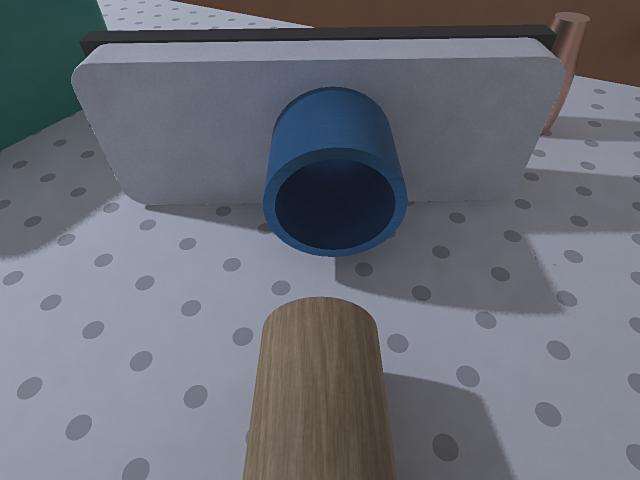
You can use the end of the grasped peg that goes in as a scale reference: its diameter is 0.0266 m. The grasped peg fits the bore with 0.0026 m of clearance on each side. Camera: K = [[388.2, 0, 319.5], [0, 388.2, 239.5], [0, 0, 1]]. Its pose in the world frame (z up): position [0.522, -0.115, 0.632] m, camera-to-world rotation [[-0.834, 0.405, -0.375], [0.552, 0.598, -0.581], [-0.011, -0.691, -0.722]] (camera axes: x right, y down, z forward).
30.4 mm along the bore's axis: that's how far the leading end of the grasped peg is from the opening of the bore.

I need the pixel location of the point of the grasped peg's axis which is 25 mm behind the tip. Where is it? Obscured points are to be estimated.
(320, 448)
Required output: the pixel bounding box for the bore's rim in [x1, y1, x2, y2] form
[274, 159, 395, 249]
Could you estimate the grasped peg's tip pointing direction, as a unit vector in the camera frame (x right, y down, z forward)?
[0.00, -0.66, 0.75]
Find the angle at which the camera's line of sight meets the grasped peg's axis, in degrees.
55°
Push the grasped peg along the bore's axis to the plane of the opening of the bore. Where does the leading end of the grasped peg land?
(319, 239)
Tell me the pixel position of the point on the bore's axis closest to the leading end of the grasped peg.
(340, 306)
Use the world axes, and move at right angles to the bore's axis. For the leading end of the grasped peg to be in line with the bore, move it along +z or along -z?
+z
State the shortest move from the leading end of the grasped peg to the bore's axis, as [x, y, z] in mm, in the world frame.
[-3.7, 2.4, 11.4]
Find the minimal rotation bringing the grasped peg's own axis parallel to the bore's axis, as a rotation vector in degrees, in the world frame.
[-4, 3, 0]
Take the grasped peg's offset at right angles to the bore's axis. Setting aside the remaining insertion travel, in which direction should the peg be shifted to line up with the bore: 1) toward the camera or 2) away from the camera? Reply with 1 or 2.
1
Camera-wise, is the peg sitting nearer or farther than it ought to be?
farther
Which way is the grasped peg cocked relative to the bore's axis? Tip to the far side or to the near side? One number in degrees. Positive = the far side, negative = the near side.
5
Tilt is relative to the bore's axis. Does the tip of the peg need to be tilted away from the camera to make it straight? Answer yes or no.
no
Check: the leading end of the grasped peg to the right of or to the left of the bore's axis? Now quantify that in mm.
Left, 4.6 mm
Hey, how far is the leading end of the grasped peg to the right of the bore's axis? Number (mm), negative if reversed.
-4.6
